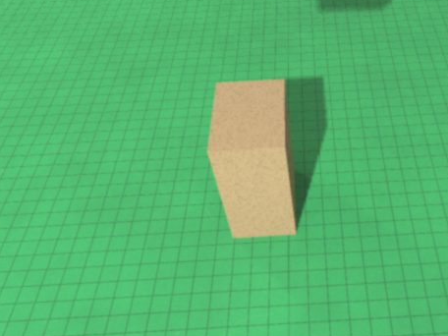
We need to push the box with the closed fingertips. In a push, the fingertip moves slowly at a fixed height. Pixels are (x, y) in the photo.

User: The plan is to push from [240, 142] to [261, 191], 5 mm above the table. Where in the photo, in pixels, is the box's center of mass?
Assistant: [257, 161]

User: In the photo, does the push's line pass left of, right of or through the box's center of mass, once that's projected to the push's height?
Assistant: Through it

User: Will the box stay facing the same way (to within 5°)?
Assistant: Yes.
